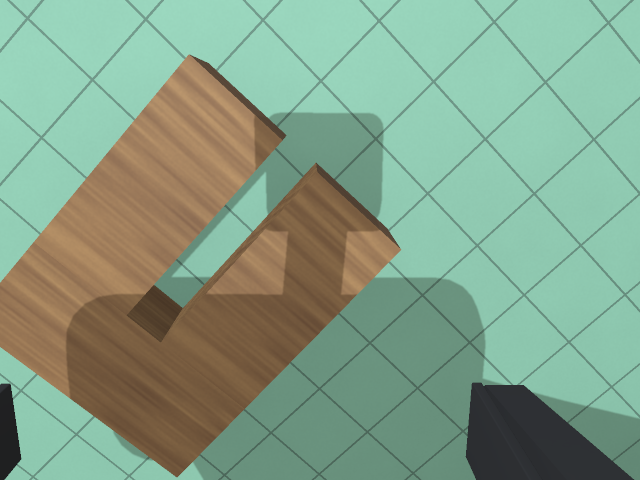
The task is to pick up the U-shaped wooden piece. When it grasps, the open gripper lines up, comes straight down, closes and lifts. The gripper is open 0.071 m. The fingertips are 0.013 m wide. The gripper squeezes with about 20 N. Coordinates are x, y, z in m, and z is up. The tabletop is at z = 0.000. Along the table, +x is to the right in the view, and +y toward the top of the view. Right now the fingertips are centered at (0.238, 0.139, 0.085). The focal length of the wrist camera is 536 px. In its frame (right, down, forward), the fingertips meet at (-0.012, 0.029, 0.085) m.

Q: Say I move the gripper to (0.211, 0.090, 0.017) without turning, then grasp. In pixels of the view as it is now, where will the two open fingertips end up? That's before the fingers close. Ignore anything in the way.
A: (66, 438) and (303, 437)

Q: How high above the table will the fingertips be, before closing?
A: 0.017 m

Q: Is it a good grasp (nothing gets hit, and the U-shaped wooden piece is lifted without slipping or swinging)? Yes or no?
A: No

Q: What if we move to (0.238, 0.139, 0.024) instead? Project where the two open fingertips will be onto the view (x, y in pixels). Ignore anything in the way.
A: (137, 292) and (403, 293)

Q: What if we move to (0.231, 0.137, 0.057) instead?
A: (54, 351) and (395, 351)

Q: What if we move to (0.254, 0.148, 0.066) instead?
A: (150, 317) and (526, 317)

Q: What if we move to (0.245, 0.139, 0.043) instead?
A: (142, 319) and (447, 319)

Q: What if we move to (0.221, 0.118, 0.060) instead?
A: (10, 442) and (346, 440)

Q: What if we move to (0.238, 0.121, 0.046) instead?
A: (113, 394) and (416, 393)
